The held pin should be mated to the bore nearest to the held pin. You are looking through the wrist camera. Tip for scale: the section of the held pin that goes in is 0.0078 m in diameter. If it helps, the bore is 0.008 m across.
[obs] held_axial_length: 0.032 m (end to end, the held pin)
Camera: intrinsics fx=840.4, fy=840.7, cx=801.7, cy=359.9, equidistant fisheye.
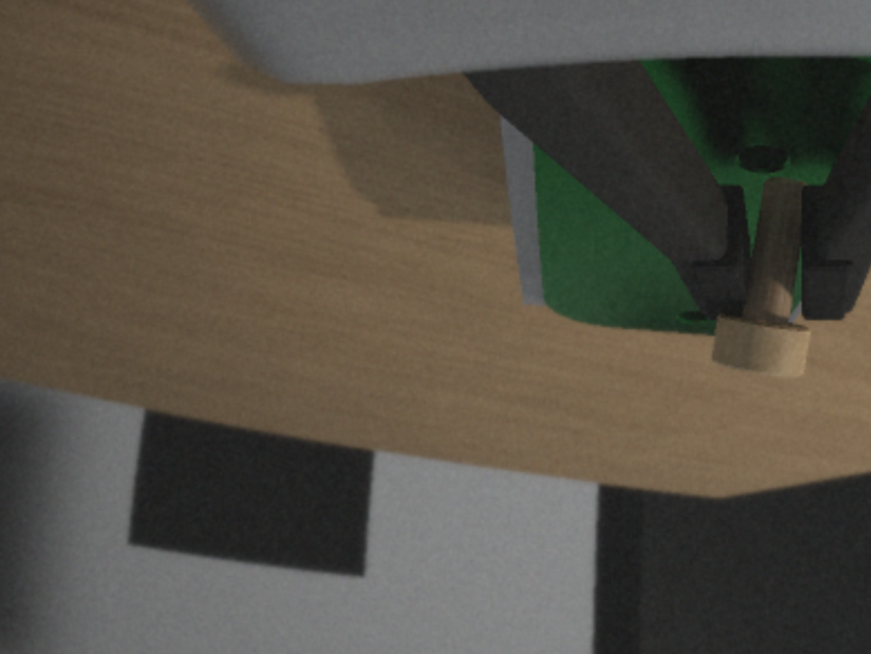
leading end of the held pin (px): (788, 180)
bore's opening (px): (763, 159)
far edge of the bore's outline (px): (763, 171)
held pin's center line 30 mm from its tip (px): (758, 359)
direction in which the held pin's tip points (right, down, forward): [0.16, -0.98, -0.10]
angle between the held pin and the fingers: 112°
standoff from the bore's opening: 2.6 mm
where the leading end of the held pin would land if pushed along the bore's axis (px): (788, 166)
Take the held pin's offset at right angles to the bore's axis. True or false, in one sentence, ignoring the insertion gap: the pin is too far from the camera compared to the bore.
True, it is too far from the camera.
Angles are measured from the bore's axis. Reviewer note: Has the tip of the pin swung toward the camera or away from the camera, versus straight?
The tip has swung 23° toward the camera.
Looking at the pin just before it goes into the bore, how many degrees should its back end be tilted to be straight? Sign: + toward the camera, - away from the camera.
+23°
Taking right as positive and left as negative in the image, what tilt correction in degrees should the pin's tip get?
-9°
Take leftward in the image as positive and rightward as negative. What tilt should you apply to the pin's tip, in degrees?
9°
